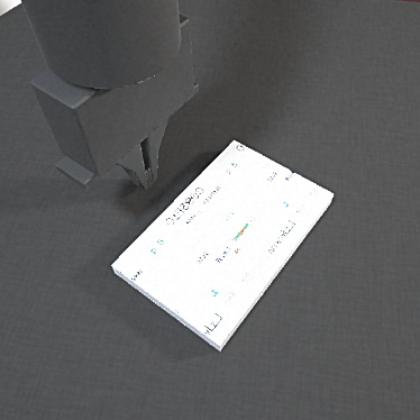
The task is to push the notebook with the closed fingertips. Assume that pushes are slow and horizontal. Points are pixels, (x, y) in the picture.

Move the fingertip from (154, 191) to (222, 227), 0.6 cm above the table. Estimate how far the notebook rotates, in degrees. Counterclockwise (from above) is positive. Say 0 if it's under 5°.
0
